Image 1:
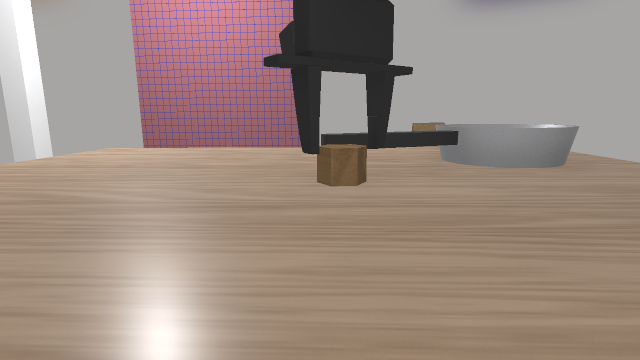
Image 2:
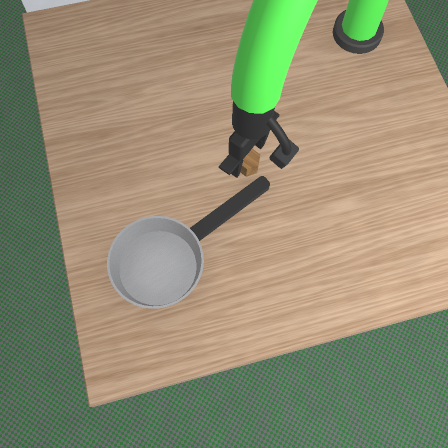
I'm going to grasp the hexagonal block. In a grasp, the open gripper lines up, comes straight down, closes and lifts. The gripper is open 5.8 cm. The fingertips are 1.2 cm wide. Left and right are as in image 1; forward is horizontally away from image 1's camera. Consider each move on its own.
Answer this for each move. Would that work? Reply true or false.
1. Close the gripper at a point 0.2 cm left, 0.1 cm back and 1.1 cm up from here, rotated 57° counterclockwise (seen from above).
false
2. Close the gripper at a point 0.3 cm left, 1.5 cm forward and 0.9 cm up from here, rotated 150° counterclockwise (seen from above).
false
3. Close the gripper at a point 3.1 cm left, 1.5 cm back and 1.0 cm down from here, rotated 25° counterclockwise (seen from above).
false
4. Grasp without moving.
true
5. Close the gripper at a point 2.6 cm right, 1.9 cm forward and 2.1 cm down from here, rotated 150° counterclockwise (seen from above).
false
